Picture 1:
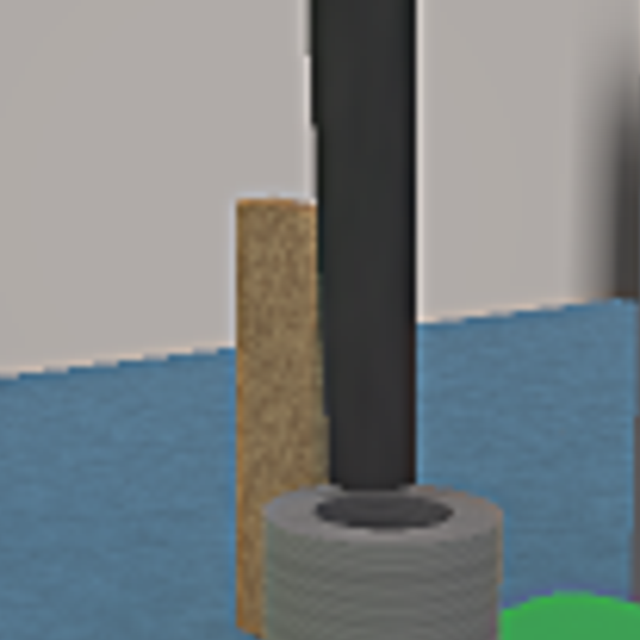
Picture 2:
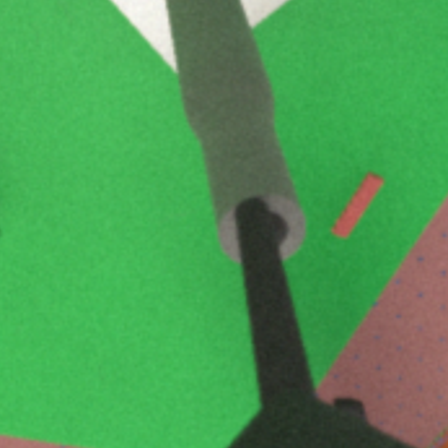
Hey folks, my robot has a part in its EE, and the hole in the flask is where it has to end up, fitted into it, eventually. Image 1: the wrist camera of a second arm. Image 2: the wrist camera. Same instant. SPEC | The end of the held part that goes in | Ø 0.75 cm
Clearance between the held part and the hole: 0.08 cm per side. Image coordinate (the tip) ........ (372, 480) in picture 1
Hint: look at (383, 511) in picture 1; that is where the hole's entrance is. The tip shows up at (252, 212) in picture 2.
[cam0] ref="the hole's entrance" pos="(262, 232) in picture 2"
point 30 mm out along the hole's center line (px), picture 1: (389, 43)
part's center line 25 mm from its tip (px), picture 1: (364, 105)
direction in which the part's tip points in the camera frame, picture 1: [0.03, 0.99, 0.13]
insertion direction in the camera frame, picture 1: [-0.01, 0.99, 0.12]
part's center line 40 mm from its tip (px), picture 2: (286, 391)
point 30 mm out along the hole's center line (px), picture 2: (294, 354)
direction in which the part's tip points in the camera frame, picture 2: [-0.14, -0.65, 0.75]
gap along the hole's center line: 0.7 mm
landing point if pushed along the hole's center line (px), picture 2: (251, 209)
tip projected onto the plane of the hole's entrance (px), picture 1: (372, 491)
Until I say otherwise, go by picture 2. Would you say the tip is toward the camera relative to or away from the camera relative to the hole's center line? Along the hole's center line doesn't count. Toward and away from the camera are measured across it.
toward
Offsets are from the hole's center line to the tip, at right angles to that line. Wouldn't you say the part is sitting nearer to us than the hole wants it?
Yes
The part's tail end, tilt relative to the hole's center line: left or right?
left
